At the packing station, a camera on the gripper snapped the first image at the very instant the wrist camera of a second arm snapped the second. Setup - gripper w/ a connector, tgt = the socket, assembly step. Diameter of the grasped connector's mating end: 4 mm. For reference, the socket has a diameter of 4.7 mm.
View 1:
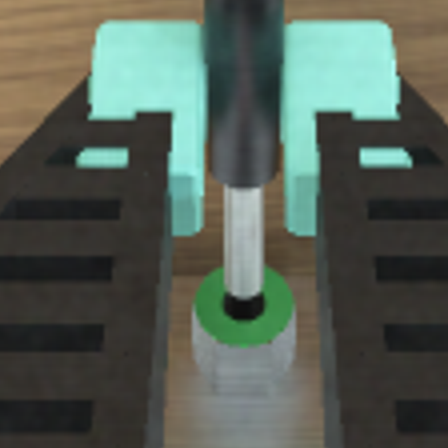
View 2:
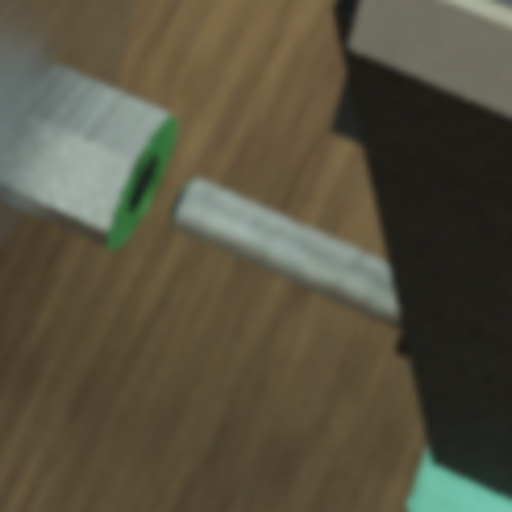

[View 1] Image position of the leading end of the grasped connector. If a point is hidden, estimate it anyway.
(243, 285)

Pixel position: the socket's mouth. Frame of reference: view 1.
(243, 303)

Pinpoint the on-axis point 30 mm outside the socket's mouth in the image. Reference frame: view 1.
(243, 90)

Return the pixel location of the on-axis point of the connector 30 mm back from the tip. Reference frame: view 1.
(243, 66)

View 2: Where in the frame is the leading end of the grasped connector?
(179, 200)

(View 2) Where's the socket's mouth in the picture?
(142, 183)

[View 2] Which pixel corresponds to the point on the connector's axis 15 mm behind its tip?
(377, 289)

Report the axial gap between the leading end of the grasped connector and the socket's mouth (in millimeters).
2.9 mm

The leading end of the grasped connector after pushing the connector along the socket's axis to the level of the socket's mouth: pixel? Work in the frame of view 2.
(142, 183)

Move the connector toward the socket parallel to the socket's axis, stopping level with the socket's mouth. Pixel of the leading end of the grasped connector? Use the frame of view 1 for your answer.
(243, 303)

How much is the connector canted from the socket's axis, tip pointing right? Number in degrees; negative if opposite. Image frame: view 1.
0.0
